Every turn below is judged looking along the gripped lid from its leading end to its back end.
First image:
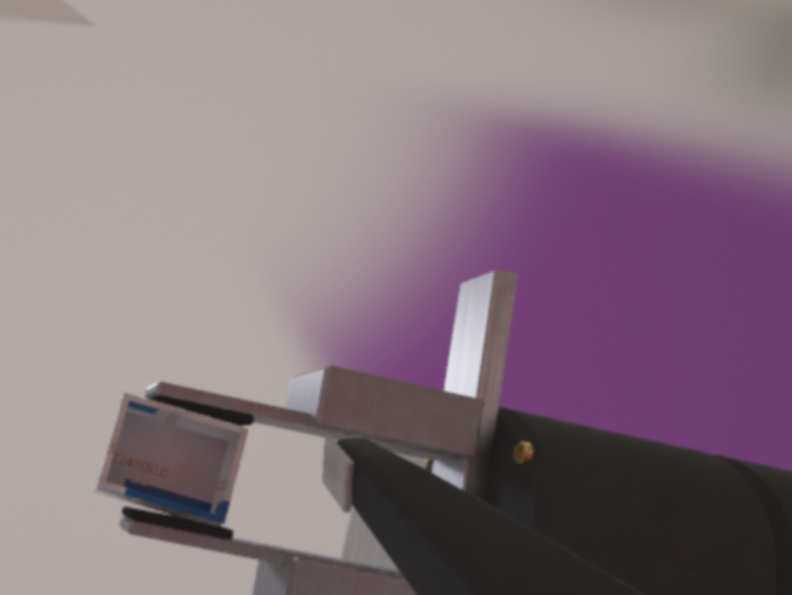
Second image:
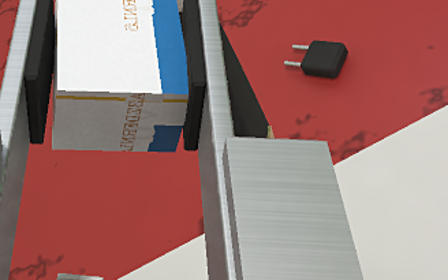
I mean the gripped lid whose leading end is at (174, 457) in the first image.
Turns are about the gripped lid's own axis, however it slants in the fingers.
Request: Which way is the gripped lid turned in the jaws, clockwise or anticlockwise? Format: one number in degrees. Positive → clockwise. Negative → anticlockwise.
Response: 5

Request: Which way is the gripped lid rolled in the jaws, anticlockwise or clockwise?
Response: Clockwise
